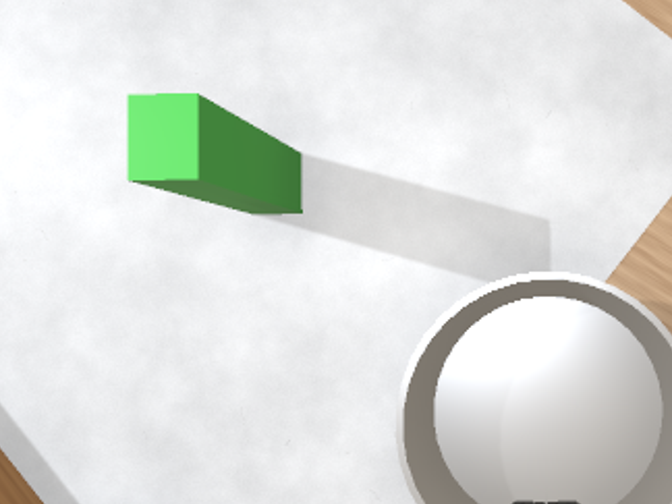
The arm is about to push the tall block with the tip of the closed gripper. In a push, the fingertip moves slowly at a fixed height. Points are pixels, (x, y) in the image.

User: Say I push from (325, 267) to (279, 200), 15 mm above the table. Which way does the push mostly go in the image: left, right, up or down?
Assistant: up

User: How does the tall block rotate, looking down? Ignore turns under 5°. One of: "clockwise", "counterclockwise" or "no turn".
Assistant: no turn
